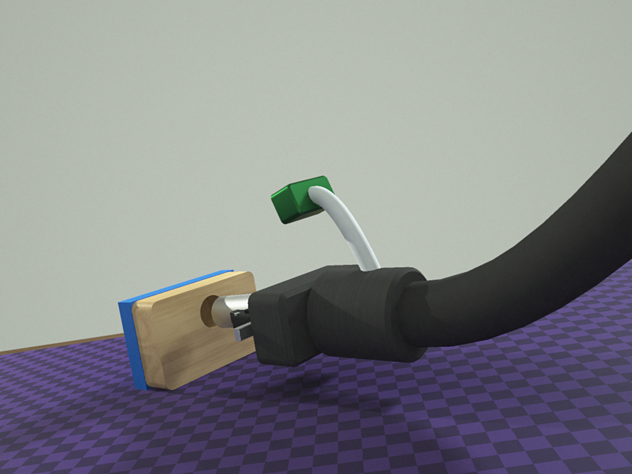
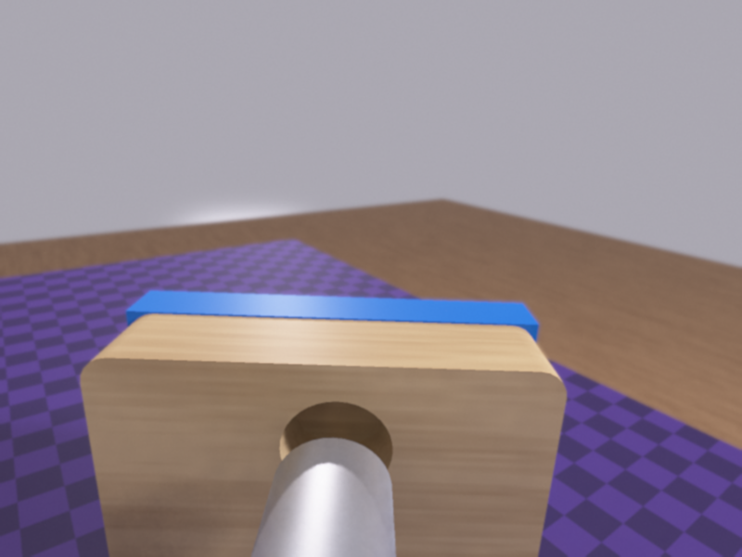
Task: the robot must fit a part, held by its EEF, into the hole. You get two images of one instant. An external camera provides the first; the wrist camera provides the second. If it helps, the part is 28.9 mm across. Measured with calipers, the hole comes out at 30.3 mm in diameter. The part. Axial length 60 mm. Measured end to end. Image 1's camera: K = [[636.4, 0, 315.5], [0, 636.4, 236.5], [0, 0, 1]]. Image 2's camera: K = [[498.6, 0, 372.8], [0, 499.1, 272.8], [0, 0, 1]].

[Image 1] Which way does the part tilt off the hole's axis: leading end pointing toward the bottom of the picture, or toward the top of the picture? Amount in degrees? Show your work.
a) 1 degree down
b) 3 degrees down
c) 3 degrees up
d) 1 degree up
Leading end at [222, 312]
10 mm back along its center line: [229, 311]
If it were straight, that would be at [229, 312]
The difference has a component of 0.7 px toward the top of the picture
At about 1.12 px/mm, that's 0.7 / 1.12 = 0.6 mm
Its rear end leans asin(0.6 / 10) = 3° that way, so its leading end points toward the bottom of the picture
Answer: b
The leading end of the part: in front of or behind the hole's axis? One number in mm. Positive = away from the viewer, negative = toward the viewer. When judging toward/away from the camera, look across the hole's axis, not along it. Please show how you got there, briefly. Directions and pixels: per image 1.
Image 1: leading end at [222, 312], hole at [213, 311]
Image 2: leading end at [332, 485], hole at [336, 450]
Let g be the gap along the axis, d the offset away from image 1's camera, and s the offset downward in image 1
s ≈ 0.4 mm
In image 1 it looks 8.3 mm out along the axis: 0.66 g + 0.75 d = 8.3
In image 2 it looks 0.0 mm across the axis (right is positive): 0.97 d - 0.22 s = 0.0
Solving: g = 12.5 mm, d = 0.1 mm
Answer: 0.1
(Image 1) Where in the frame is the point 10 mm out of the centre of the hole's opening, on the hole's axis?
[220, 311]
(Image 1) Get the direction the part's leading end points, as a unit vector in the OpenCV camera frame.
[-0.76, 0.12, 0.64]
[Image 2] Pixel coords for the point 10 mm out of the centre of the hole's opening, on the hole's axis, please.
[333, 476]
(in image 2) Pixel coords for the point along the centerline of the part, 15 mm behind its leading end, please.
[327, 531]
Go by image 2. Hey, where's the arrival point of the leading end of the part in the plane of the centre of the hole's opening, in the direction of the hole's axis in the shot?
[336, 451]
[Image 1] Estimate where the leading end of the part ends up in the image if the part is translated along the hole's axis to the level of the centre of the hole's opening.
[213, 311]
